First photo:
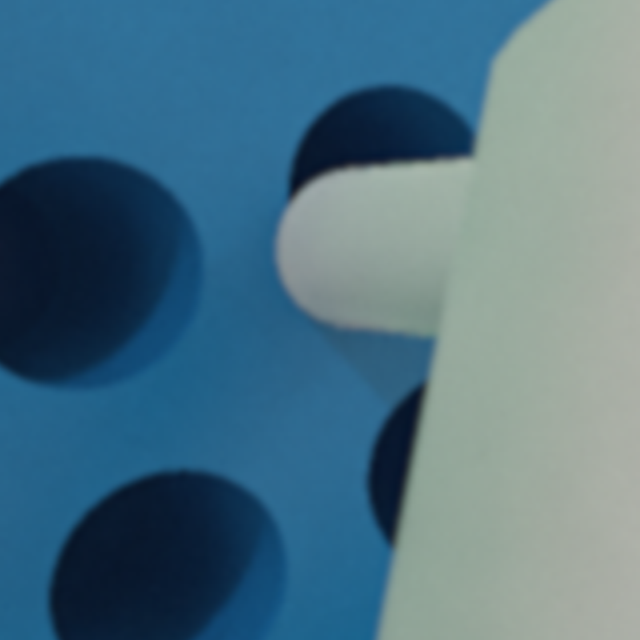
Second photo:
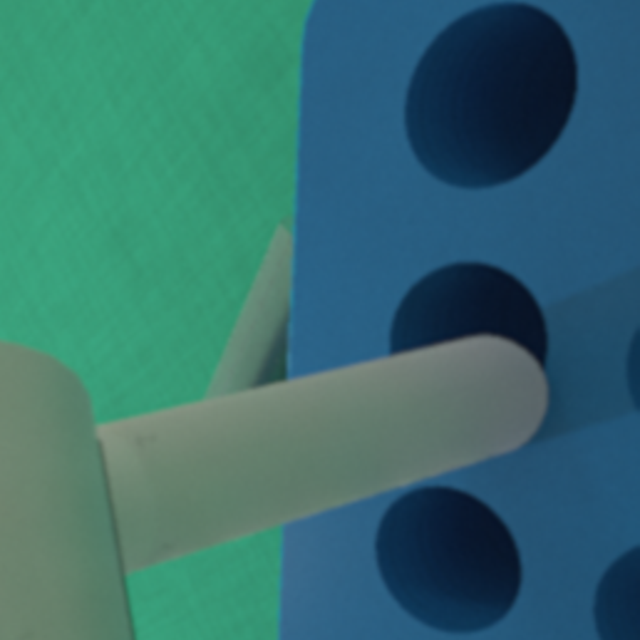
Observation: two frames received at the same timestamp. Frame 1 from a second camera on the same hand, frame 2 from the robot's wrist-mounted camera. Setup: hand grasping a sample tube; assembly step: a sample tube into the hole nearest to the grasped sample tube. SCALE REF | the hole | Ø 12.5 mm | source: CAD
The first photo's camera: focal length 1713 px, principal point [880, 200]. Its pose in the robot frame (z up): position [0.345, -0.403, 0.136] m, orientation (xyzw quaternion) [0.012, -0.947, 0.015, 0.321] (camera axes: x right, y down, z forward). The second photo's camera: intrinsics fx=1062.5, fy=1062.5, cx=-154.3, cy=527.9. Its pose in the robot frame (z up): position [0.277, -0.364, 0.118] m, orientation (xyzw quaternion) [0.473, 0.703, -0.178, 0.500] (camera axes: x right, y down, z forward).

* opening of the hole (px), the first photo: [393, 189]
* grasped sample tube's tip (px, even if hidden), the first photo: [349, 248]
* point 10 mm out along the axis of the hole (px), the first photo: [464, 185]
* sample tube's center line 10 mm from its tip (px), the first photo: [418, 249]
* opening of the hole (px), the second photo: [463, 344]
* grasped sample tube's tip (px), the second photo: [491, 394]
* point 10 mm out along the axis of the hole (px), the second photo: [378, 364]
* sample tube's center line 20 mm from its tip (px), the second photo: [312, 444]
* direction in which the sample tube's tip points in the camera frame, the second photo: [0.87, -0.22, 0.44]
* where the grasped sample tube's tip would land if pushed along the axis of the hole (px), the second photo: [492, 393]
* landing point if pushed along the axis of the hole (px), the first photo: [348, 248]
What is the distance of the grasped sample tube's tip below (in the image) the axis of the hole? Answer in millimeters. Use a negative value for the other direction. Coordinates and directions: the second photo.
4.2
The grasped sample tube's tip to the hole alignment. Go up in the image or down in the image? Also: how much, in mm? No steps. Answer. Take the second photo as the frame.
4.2 mm up
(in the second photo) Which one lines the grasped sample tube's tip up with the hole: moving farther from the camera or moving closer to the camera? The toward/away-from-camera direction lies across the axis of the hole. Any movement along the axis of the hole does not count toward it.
farther
